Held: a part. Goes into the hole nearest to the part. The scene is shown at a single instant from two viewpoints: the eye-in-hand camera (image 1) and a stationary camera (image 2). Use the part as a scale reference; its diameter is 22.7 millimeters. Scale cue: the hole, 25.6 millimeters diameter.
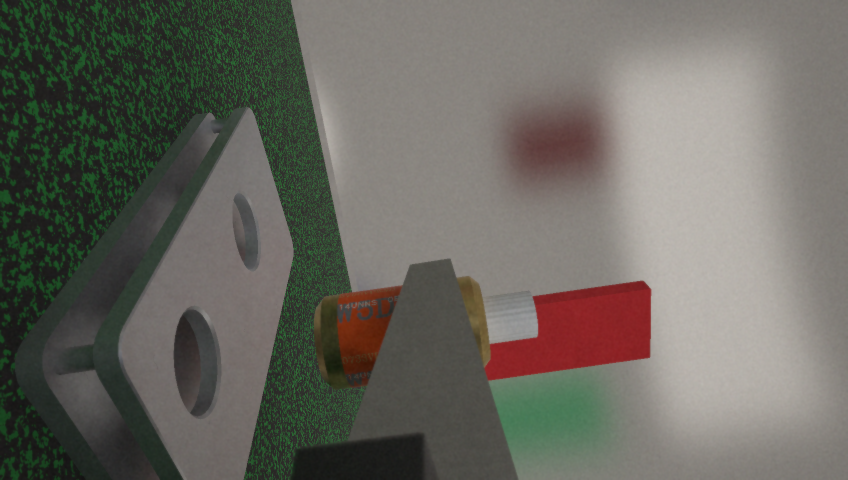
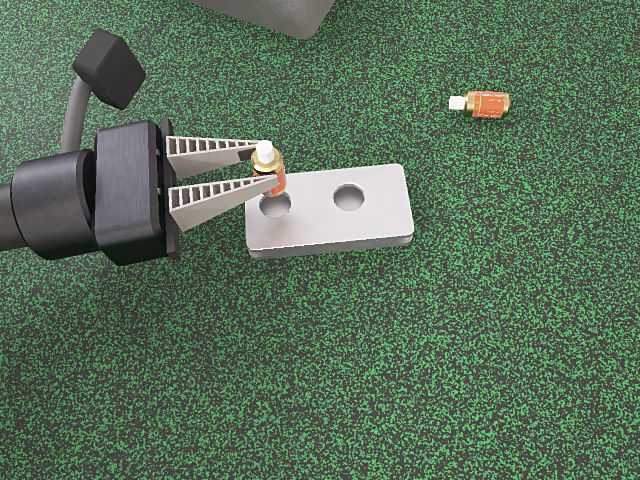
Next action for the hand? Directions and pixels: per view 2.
It's lined up and straight, so guide it straight in.
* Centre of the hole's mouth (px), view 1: (199, 361)
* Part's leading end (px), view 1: (323, 343)
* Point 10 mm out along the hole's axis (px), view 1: (240, 355)
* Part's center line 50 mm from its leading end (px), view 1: (526, 314)
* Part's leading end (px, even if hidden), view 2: (272, 185)
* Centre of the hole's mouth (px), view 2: (275, 203)
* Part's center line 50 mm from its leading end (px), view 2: (264, 148)
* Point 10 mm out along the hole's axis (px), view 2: (273, 197)
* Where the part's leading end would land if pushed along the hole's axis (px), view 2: (276, 204)
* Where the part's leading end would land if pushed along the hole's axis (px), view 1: (201, 360)
